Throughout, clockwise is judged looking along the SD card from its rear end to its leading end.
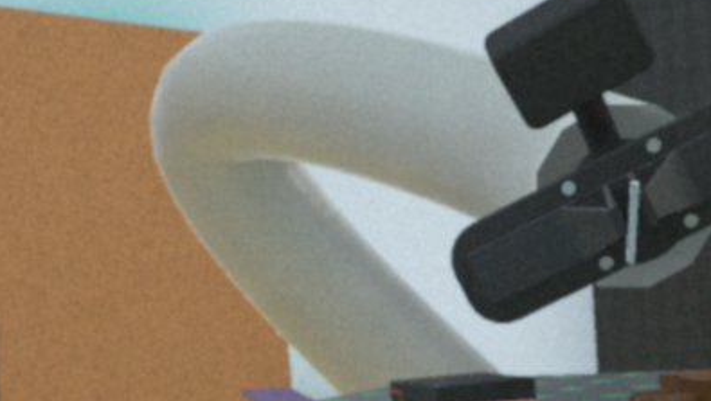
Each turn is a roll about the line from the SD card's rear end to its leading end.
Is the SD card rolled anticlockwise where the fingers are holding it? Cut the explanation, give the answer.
Yes
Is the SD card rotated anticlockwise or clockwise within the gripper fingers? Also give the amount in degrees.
29 degrees anticlockwise
